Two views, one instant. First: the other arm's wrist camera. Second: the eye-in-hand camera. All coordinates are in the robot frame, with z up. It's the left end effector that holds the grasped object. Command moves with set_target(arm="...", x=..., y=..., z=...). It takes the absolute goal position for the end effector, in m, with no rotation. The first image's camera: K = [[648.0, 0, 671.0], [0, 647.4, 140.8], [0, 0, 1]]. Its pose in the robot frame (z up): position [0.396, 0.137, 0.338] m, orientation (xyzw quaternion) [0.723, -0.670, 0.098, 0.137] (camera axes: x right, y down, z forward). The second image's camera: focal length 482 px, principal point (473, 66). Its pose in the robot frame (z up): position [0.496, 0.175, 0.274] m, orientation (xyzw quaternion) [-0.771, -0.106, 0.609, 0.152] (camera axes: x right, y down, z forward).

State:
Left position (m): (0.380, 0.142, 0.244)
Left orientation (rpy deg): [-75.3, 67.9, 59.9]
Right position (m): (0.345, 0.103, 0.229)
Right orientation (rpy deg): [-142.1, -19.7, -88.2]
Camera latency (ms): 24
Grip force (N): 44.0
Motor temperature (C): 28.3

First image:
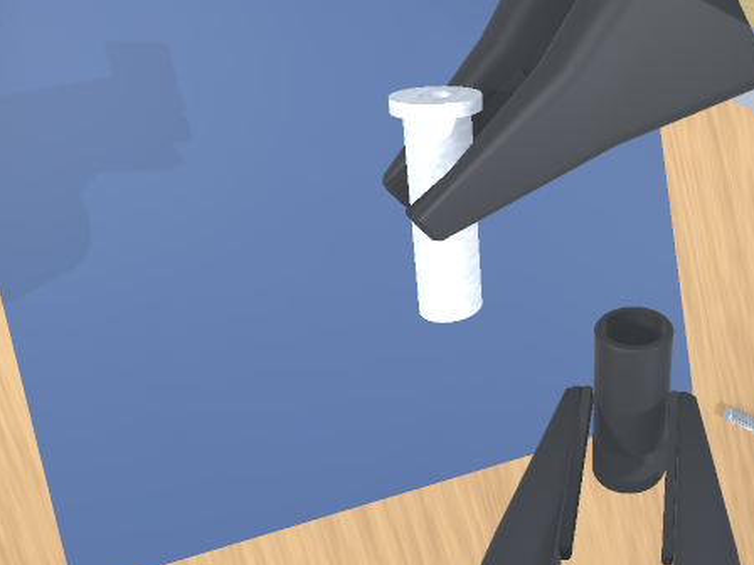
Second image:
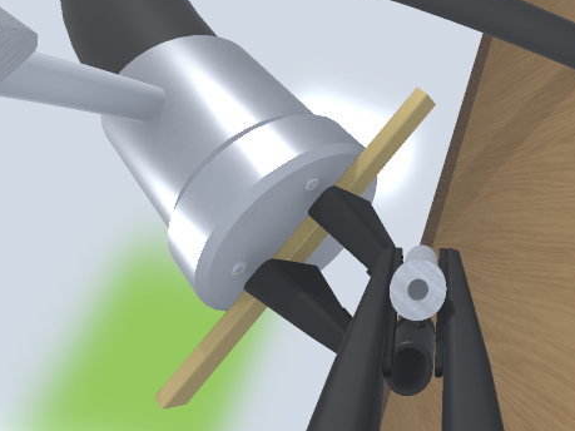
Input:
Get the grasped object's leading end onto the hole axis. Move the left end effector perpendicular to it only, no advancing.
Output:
set_target(arm="left", x=0.385, y=0.112, z=0.238)

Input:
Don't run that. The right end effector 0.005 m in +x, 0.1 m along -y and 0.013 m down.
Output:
set_target(arm="right", x=0.350, y=0.003, z=0.216)
